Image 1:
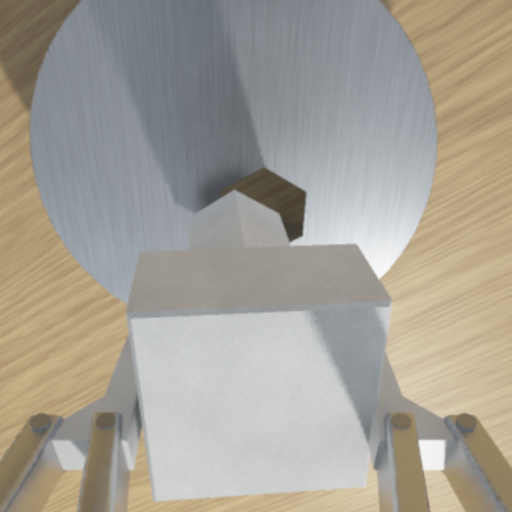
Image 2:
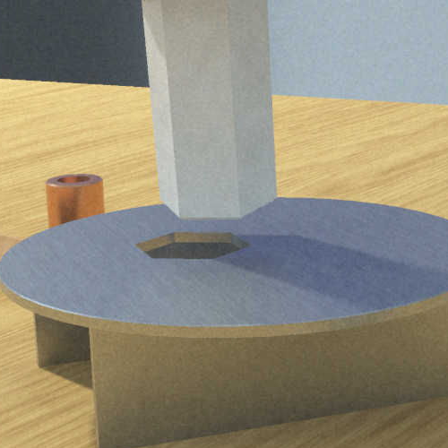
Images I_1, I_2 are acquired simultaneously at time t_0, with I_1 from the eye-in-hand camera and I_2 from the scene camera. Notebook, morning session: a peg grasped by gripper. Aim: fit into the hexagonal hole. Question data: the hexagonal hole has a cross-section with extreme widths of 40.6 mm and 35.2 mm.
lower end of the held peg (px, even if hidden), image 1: [235, 238]
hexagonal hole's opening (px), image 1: [262, 213]
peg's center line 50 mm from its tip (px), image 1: [243, 294]
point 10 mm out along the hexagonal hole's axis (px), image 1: [263, 225]
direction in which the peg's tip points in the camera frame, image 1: [-0.08, -0.52, 0.85]
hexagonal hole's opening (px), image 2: [192, 245]
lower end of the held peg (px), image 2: [218, 201]
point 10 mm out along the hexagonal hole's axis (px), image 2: [191, 216]
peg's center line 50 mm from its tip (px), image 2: [207, 56]
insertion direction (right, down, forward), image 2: [0.05, 0.95, 0.32]
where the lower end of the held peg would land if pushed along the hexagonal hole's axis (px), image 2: [219, 238]
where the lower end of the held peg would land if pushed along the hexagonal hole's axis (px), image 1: [236, 223]

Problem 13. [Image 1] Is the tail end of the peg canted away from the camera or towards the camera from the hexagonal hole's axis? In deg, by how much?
towards, 7.1°

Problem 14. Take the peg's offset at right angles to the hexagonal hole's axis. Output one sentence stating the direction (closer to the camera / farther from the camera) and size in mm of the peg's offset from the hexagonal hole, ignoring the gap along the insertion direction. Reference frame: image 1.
The peg is 4.5 mm farther from the camera.

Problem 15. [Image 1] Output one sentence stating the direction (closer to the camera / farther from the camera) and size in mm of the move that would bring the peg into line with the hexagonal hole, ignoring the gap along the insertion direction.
Move it 4.5 mm closer to the camera.

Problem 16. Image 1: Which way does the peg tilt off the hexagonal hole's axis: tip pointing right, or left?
left

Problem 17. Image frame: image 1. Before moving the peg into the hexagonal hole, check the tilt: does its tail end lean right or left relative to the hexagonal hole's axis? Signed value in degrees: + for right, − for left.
4.7

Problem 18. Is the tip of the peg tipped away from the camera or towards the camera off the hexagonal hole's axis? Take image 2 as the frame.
away
